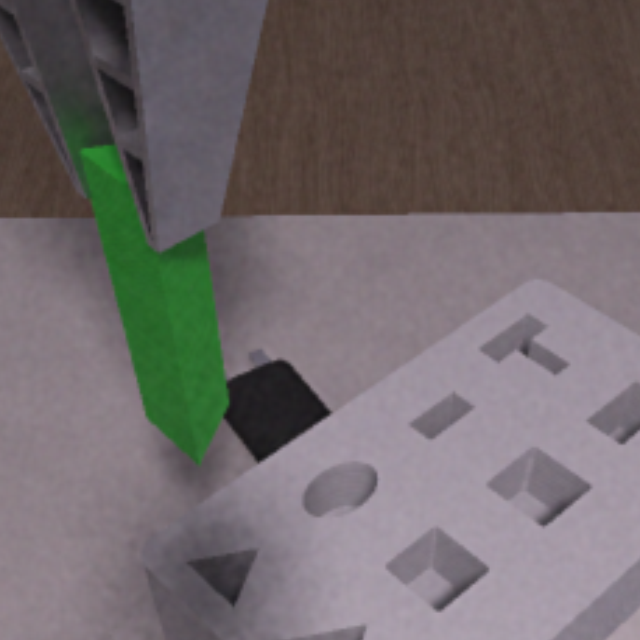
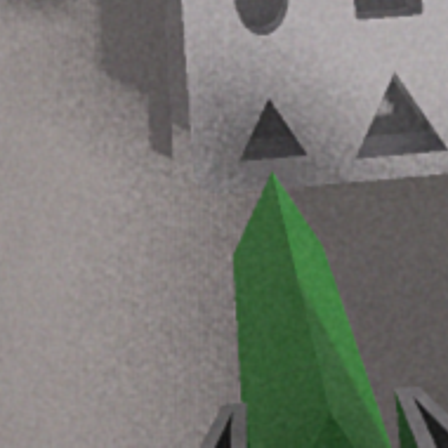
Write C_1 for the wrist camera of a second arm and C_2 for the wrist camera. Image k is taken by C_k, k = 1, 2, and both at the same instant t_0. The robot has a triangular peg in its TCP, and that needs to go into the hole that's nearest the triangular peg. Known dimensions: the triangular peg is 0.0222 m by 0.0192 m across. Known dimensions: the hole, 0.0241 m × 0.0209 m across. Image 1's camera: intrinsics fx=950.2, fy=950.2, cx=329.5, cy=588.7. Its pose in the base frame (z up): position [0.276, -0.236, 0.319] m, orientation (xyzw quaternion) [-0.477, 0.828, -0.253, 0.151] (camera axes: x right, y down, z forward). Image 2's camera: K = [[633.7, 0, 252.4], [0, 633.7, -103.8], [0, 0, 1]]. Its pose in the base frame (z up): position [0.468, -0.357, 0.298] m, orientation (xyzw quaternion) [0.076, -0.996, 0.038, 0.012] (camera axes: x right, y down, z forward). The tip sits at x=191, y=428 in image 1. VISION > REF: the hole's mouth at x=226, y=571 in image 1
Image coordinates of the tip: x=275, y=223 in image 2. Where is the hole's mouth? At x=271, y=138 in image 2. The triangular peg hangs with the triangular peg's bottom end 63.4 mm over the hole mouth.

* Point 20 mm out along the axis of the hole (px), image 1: x=219, y=533
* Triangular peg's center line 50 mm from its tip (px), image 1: x=161, y=275
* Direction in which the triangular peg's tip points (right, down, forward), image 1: [0.01, 0.53, 0.85]
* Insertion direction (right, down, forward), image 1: [0.01, 0.56, 0.83]
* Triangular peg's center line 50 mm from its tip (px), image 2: x=305, y=364
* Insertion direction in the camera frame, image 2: [-0.03, 0.07, 1.00]
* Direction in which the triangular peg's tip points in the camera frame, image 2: [-0.06, 0.04, 1.00]
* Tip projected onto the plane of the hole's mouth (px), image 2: x=263, y=142
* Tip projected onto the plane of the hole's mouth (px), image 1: x=217, y=568

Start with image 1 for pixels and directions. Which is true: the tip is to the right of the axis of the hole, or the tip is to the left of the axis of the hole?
Left

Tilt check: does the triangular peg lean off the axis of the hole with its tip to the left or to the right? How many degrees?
Right, 1°

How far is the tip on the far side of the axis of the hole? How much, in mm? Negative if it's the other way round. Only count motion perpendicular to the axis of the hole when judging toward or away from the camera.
1.8

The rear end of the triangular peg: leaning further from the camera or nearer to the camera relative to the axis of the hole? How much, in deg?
Nearer, 2°

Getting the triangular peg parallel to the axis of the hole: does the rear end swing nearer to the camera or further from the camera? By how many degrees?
Further, 2°

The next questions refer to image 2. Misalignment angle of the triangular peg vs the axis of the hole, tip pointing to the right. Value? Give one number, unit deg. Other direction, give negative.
-2

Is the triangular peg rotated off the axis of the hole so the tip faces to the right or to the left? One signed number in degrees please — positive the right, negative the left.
-2

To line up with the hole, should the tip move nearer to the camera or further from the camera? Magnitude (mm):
Nearer, 1.1 mm
